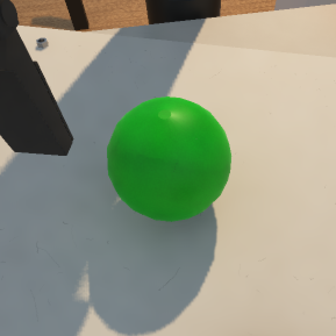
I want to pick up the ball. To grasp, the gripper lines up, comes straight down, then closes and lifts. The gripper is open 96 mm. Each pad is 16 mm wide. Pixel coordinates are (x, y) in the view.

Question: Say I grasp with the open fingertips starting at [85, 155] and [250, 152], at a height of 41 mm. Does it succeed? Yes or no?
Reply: Yes
